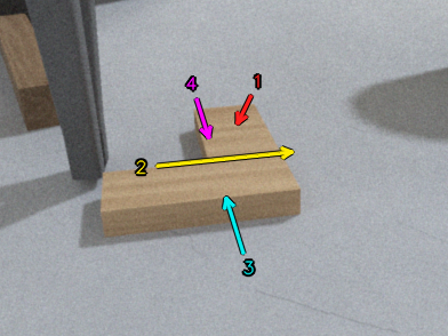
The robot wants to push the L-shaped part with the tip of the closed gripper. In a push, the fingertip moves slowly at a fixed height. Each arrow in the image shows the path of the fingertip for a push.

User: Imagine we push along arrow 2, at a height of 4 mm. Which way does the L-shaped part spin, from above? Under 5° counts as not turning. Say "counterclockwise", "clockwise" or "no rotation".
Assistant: clockwise
